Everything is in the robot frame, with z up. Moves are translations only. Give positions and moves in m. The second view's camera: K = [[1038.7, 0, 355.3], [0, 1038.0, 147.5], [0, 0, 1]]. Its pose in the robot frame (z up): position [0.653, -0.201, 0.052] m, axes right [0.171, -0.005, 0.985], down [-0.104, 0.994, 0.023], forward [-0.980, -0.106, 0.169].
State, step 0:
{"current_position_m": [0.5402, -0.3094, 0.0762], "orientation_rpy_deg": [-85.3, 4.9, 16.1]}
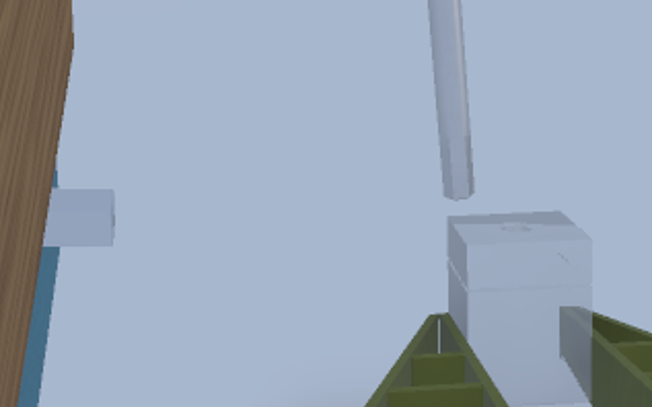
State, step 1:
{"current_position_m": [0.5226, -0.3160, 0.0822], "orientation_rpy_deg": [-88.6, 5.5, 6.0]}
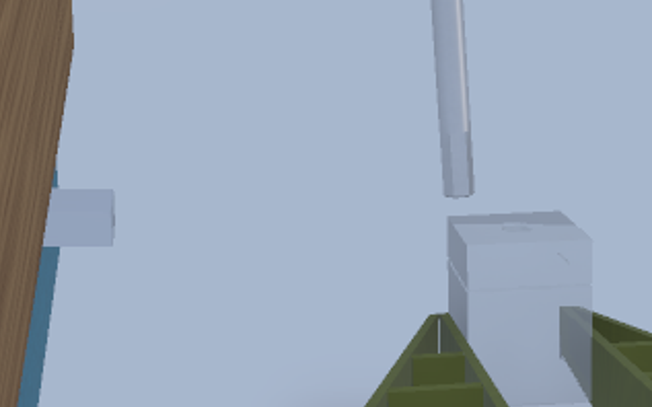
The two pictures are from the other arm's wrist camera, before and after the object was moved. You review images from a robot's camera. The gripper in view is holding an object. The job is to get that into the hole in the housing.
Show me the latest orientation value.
[-88.6, 5.5, 6.0]
